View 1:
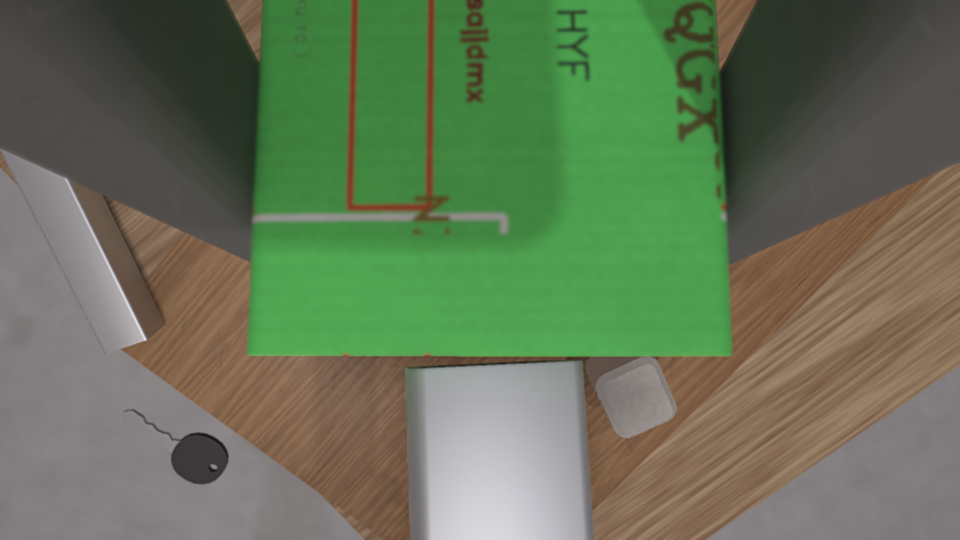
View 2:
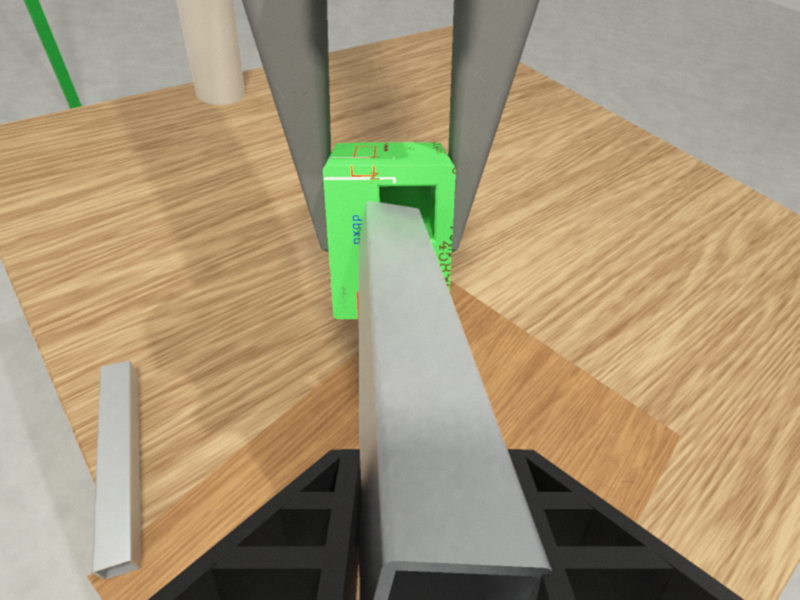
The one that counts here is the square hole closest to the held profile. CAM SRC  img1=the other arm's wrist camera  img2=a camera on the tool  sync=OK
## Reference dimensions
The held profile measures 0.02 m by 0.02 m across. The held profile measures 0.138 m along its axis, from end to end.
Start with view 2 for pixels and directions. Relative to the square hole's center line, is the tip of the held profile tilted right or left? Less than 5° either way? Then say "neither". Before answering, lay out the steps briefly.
Tip at [388, 230]
50 mm back along its center line: [398, 291]
If it were straight, that would be at [390, 291]
The difference has a component of 8.5 px right
At about 3.59 px/mm, that's 8.5 / 3.59 = 2.4 mm
Its back end leans asin(2.4 / 50) = 3° that way, so its tip points left
Answer: neither
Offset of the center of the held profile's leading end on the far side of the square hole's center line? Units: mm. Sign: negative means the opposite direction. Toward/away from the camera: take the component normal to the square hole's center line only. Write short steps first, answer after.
View 2: tip at [388, 230], square hole at [407, 214]
View 1: tip at [486, 364], square hole at [543, 355]
Let g be the gap along the axis, d the offset away from view 2's camera, and s the offset to the right in view 2
s ≈ -7.3 mm
In view 2 it looks 5.0 mm out along the axis: 0.31 g + 0.95 d + 0.06 s = 5.0
In view 1 it looks 1.1 mm out along the axis: 1.0 g = 1.1
Solving: g = 1.1 mm, d = 5.4 mm
Answer: +5.4
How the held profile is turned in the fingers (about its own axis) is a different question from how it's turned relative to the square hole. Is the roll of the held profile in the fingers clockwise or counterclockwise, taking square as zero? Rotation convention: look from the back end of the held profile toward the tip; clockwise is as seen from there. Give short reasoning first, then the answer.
Across its tip, its midline runs from [361, 226] to [415, 234]
Square in the fingers, that would run from [361, 231] to [415, 230]
So it's rolled about 10° clockwise
Answer: clockwise
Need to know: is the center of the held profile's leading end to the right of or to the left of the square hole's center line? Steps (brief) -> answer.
Tip at [388, 230], square hole at [407, 214]
Gap along the axis ≈ 1.1 mm
Pushed straight in, it lands at [388, 229]
Its miss has a component of 19.7 px left
Scale that way ≈ 2.71 px/mm
Offset = 19.7 / 2.71 = 7.3 mm
Answer: left
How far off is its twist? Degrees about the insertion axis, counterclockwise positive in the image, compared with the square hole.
-10
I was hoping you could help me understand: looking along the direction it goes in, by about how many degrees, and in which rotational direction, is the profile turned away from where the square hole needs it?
10° clockwise
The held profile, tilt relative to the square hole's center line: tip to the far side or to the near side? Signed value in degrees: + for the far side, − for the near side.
0
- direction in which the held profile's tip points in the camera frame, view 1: [-0.05, -0.99, 0.13]
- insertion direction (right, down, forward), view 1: [0.00, -0.99, 0.13]
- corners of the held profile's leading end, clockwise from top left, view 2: [365, 200], [420, 208], [410, 259], [358, 251]
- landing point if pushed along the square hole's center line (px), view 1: [486, 355]
